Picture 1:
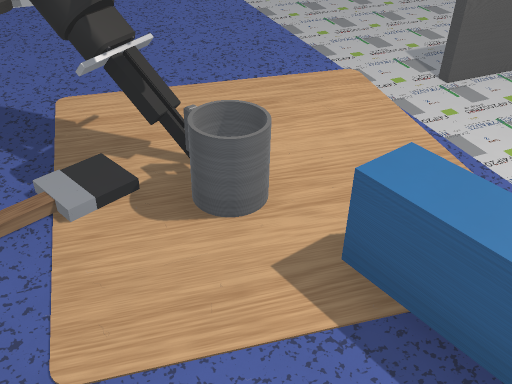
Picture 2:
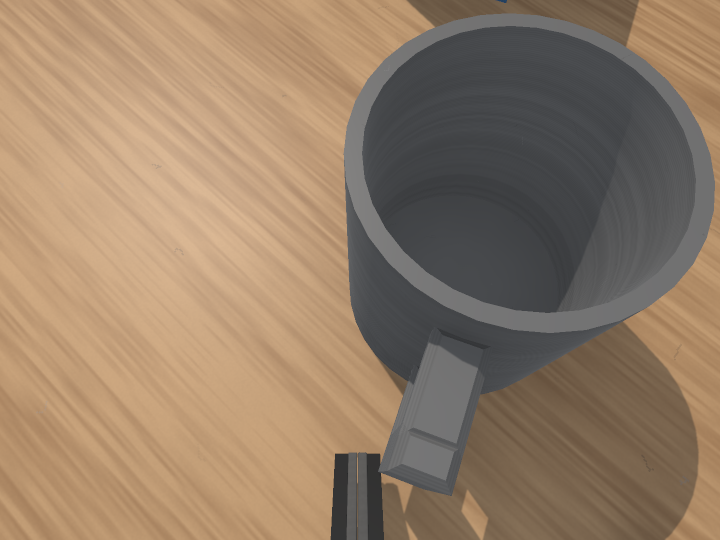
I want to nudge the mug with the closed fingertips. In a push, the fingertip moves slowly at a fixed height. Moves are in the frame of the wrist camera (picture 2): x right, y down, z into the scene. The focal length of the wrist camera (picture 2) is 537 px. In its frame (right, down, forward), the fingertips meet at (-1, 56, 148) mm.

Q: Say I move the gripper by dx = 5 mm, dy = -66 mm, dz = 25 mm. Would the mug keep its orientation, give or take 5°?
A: No
